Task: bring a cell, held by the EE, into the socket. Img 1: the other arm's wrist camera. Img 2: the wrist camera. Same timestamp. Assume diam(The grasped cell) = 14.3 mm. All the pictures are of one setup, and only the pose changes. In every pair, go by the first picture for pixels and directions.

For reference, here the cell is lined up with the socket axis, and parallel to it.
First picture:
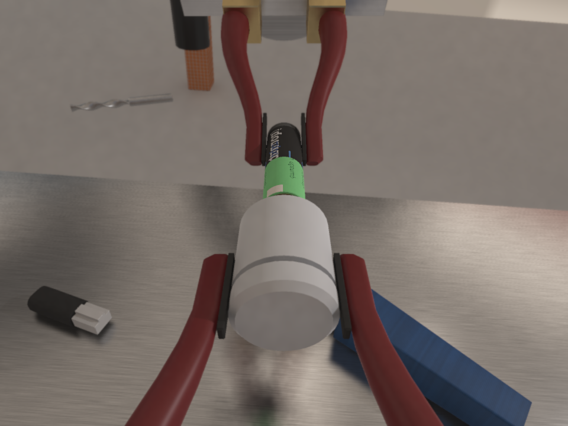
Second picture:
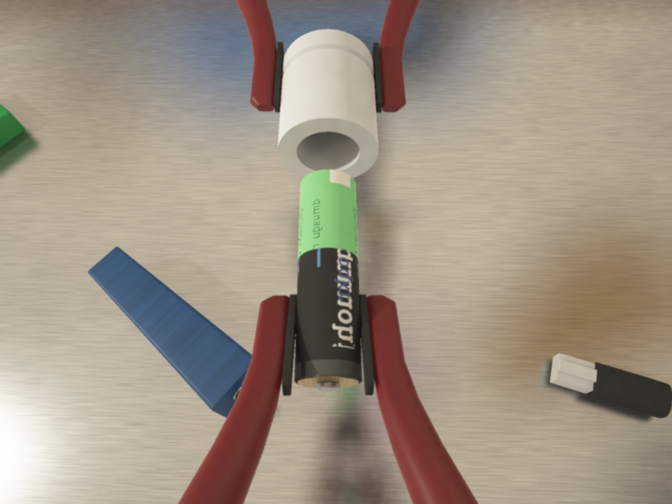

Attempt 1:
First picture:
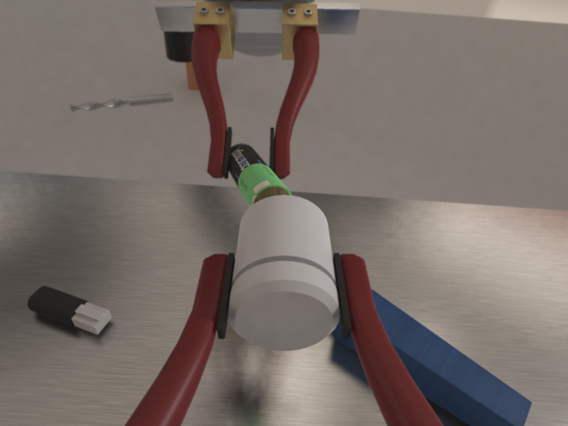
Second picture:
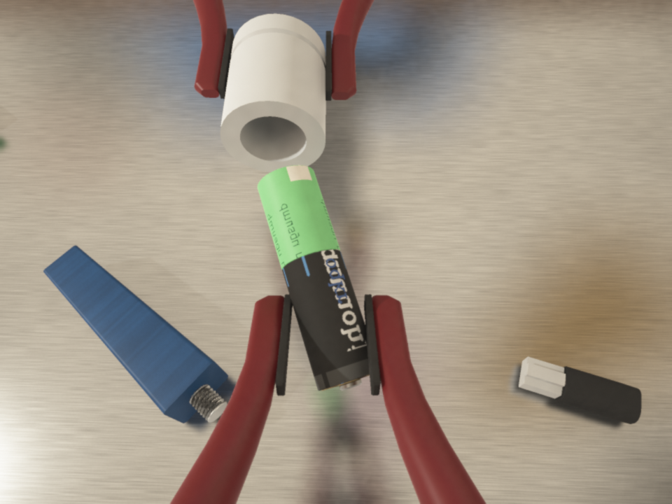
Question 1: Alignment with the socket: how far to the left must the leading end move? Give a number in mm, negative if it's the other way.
-3.7
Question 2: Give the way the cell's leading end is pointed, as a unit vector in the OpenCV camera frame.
[0.30, 0.42, -0.85]

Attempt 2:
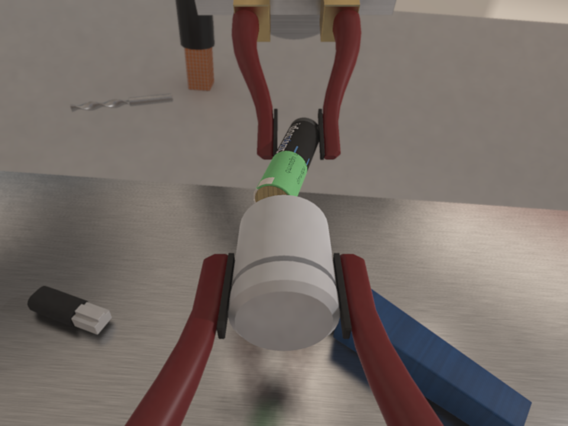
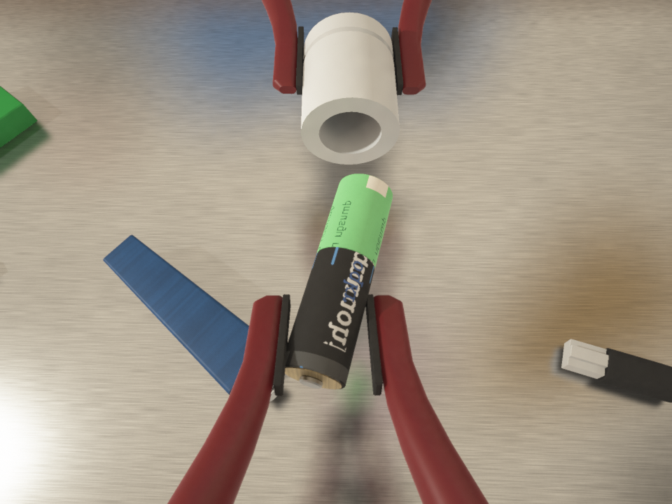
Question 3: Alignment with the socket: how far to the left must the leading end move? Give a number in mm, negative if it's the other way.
-3.8
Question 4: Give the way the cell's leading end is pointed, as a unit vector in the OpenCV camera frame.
[-0.26, 0.63, -0.73]

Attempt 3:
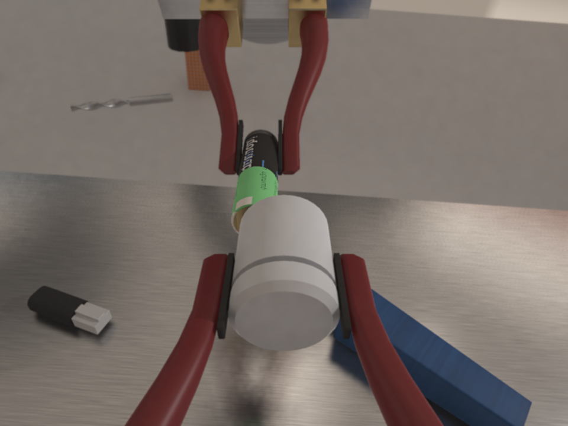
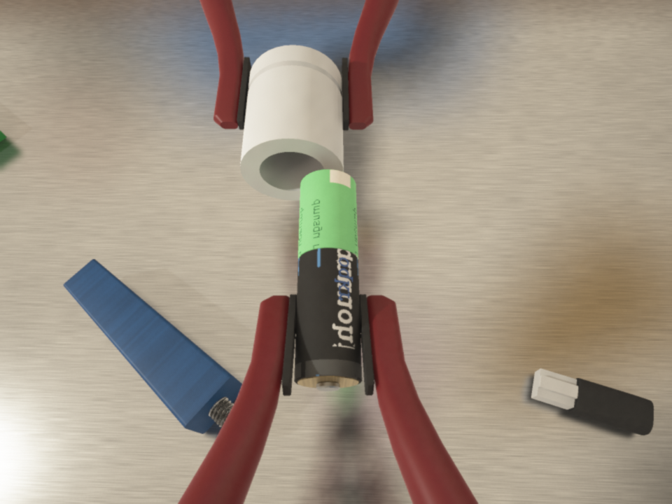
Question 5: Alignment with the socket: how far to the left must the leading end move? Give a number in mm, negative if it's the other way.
-9.4
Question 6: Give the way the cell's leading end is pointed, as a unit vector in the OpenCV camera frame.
[0.00, 0.62, -0.78]

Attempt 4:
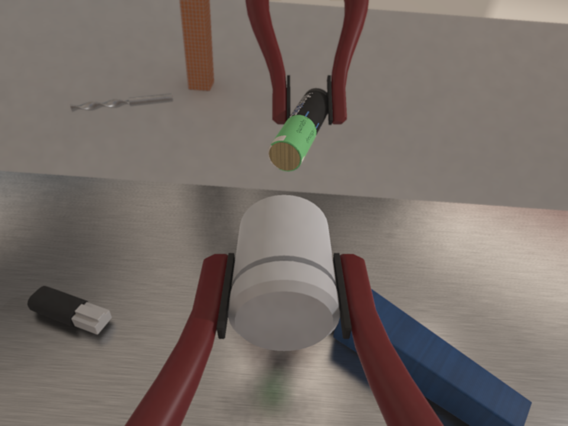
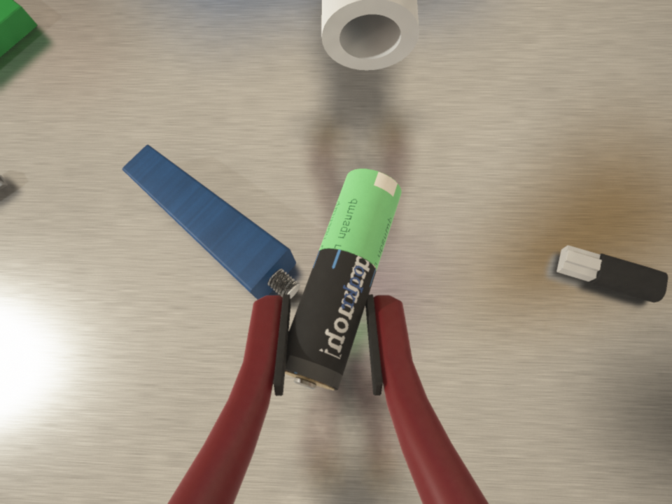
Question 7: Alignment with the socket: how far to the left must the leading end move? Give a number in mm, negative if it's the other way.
0.1
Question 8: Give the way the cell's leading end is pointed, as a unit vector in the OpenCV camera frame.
[-0.33, 0.64, -0.70]

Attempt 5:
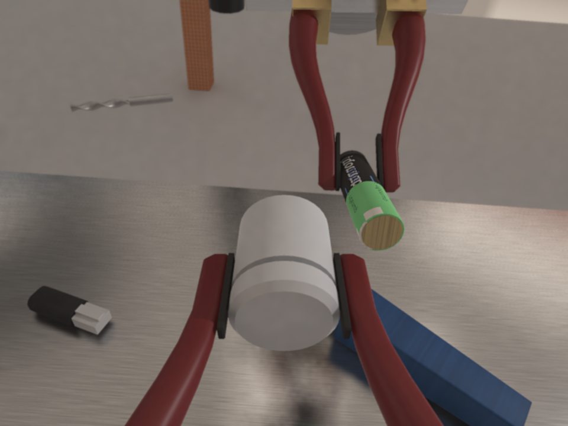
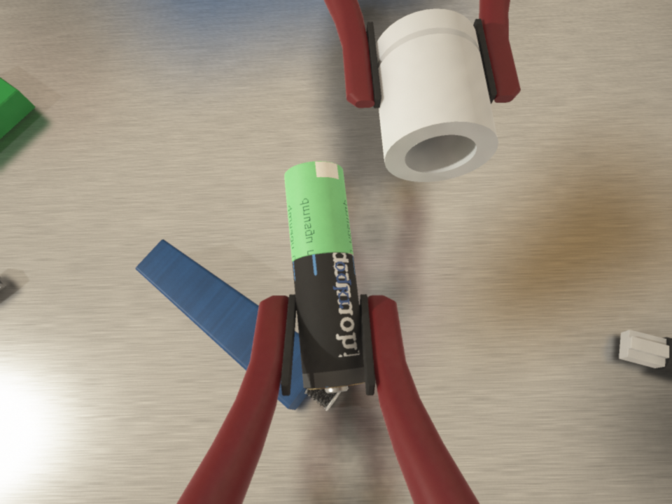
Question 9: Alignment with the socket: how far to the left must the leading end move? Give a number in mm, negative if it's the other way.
29.6
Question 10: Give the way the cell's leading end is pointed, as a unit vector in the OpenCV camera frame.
[0.05, 0.52, -0.85]
